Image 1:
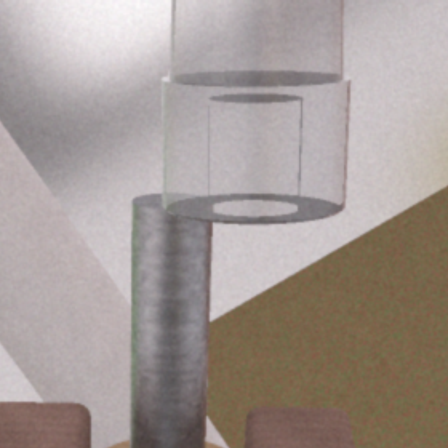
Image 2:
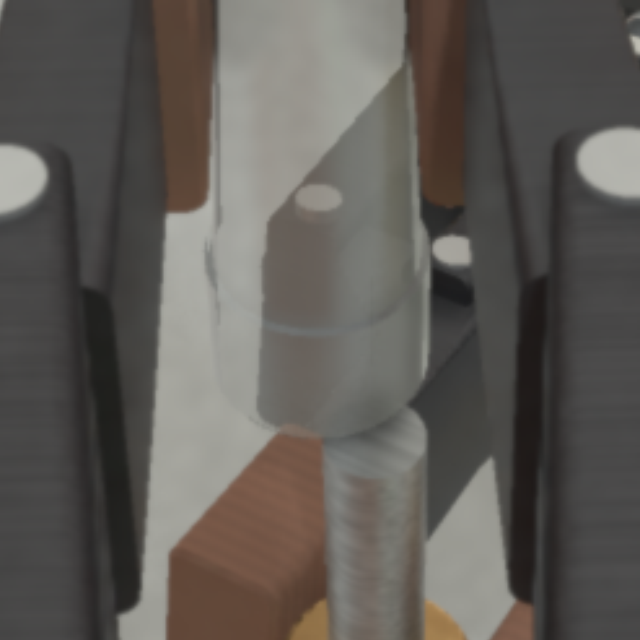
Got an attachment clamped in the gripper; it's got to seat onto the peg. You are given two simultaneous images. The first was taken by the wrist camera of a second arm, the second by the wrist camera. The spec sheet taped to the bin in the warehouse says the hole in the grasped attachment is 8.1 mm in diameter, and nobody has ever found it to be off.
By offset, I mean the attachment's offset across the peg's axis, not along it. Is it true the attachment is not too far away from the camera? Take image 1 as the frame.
Yes
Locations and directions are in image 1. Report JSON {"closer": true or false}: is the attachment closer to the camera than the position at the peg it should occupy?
{"closer": true}
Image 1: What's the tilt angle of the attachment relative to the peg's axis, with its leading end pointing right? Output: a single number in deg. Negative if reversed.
1.4
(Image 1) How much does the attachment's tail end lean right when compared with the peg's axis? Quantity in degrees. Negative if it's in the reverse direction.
-1.4
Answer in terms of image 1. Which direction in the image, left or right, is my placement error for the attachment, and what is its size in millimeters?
Right, 7 mm
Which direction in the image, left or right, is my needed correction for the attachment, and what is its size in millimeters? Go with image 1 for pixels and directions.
Left, 7 mm
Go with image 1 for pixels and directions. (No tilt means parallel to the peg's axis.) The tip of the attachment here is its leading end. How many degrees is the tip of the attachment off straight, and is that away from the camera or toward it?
2.0°, toward the camera
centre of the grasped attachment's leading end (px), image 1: (253, 208)
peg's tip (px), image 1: (172, 201)
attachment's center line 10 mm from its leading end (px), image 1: (255, 91)
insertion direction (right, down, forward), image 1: [-0.01, 0.92, 0.39]
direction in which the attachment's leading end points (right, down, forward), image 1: [0.01, 0.93, 0.36]
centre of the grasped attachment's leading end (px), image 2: (319, 354)
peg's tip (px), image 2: (374, 437)
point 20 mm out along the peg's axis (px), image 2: (372, 232)
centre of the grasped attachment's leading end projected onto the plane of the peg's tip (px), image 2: (319, 358)
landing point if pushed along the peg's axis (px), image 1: (253, 213)
